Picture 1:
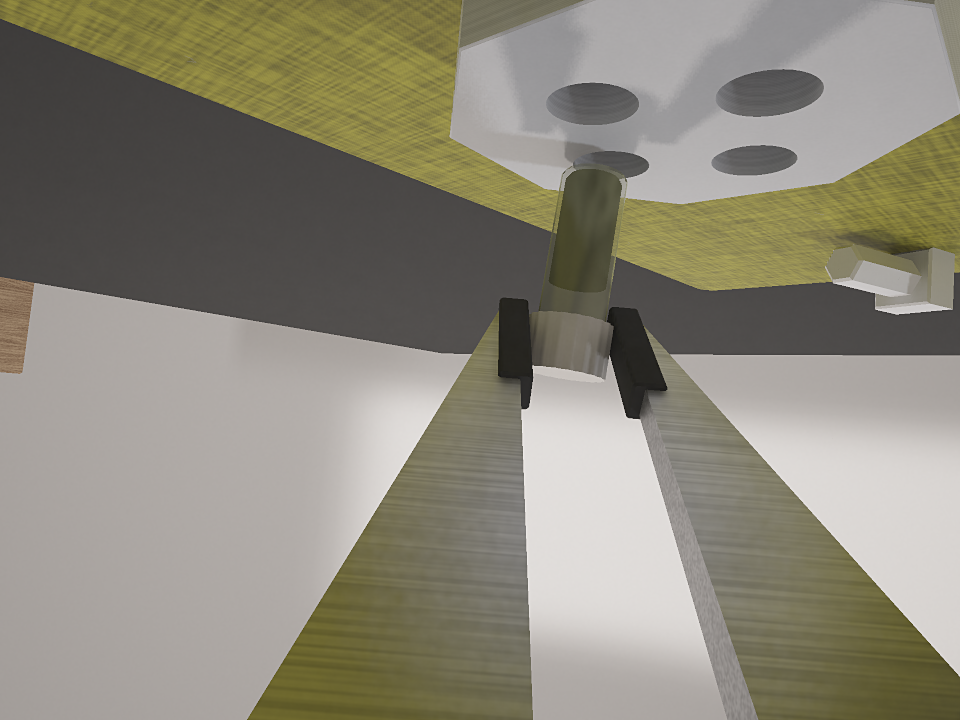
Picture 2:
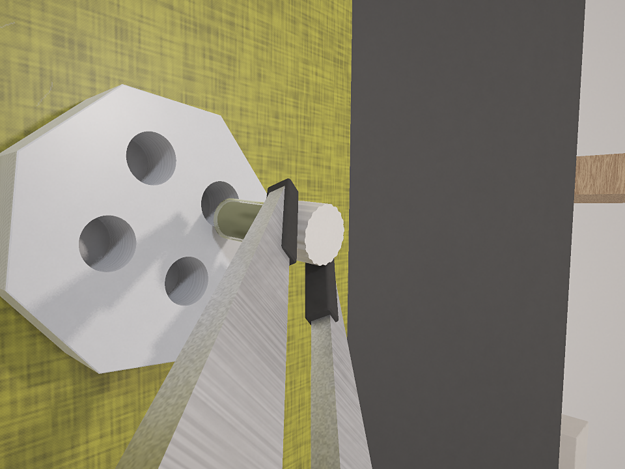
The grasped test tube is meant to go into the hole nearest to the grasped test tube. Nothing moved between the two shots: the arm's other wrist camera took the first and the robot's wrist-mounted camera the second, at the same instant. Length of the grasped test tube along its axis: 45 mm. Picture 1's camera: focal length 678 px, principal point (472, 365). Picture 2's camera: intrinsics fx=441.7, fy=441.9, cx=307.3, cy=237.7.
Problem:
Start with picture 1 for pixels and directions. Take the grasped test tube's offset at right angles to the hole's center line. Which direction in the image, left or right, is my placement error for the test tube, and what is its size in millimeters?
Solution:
Left, 3.3 mm
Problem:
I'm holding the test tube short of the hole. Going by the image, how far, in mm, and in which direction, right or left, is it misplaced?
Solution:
3.3 mm, left
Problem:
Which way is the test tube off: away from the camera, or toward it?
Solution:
toward
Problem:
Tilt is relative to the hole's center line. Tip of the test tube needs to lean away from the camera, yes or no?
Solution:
No
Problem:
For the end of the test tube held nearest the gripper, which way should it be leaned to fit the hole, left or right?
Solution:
right
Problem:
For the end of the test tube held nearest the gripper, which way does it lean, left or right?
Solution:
left
